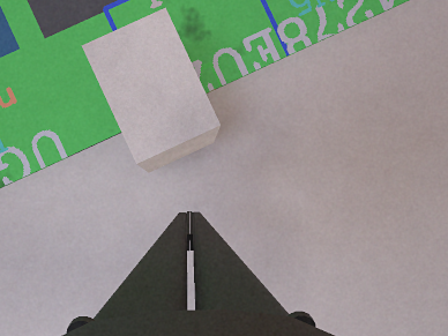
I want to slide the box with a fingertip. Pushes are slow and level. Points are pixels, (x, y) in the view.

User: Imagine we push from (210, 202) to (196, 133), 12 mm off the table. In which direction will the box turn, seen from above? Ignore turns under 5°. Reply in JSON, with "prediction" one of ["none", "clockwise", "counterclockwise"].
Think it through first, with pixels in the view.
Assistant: In the view, it goes mostly up.
The center of mass is at (156, 100). Projected to the push's height, it's at (158, 107).
The push's line passes right of the center of mass.
Pushing up, right of the center of mass, turns it counterclockwise.
Answer: {"prediction": "counterclockwise"}
